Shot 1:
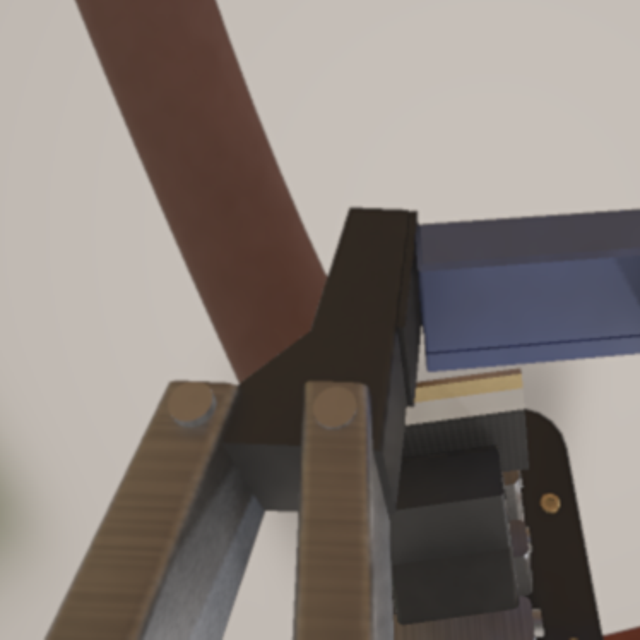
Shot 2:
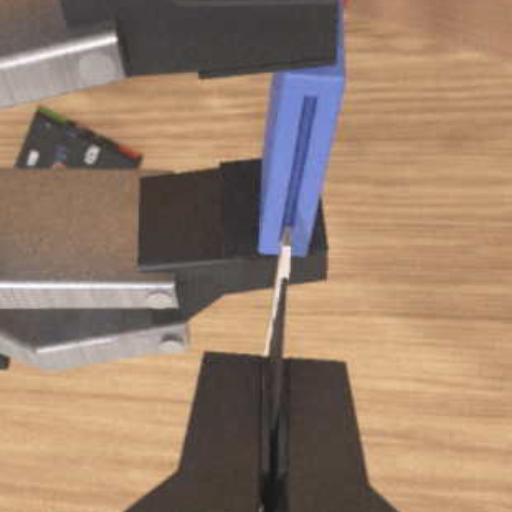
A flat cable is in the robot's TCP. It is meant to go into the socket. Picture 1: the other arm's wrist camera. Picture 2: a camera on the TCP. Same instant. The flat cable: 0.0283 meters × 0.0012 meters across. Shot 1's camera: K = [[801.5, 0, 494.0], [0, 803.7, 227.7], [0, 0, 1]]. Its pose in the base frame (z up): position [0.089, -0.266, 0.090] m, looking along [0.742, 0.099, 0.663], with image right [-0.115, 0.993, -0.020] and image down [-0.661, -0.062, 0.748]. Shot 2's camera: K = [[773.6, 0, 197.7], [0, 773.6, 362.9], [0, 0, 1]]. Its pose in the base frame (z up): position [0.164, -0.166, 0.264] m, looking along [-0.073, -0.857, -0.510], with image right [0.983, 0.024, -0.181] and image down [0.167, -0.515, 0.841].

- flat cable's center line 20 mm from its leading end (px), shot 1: [444, 447]
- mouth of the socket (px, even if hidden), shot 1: [542, 341]
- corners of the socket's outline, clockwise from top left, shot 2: [304, 97], [318, 98], [289, 244], [279, 243]
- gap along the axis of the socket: 8 mm
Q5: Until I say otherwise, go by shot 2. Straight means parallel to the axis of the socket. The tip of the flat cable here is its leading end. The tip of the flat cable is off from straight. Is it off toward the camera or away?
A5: away
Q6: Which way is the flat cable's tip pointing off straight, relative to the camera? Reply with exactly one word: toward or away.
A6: away
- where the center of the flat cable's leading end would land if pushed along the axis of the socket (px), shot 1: [428, 355]
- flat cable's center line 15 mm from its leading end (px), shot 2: [271, 367]
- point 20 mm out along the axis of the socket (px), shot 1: [534, 408]
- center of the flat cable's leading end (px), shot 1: [430, 383]
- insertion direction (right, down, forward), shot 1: [0.02, -0.67, -0.74]
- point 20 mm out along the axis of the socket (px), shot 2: [295, 289]
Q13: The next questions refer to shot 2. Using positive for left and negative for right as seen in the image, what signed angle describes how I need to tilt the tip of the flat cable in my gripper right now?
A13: 2°
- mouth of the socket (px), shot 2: [296, 179]
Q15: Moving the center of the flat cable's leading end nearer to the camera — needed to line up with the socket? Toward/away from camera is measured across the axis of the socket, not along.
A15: yes
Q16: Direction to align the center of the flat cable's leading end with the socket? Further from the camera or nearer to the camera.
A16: nearer
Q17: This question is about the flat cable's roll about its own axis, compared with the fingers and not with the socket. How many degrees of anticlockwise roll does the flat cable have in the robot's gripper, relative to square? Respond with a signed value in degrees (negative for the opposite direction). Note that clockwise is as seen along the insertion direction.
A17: 0
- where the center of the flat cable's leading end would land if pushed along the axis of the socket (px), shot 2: [277, 254]
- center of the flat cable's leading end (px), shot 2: [276, 292]
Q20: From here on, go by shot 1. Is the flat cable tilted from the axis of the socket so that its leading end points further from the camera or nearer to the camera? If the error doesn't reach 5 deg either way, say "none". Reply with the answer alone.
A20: none
